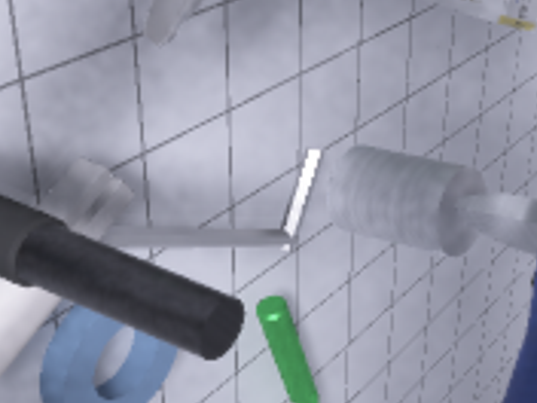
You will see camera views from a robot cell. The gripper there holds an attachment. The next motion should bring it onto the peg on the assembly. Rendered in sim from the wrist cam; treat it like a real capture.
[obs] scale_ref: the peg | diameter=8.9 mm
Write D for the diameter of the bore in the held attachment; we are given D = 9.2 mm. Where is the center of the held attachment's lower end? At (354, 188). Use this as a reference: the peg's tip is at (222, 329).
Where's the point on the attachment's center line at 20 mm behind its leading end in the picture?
(468, 213)
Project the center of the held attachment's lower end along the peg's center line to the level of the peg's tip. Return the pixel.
(347, 185)
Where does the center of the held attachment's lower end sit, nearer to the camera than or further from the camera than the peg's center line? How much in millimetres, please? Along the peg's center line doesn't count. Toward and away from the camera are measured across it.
15.2 mm further
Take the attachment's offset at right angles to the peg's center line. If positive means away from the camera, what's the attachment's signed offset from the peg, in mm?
+15.2 mm
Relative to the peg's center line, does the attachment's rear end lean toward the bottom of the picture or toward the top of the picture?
up
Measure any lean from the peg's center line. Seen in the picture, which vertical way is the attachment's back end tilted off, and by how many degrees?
Up, 6°
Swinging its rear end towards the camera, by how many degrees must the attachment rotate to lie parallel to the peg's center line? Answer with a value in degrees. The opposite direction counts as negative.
-9
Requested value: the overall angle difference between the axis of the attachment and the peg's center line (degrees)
11
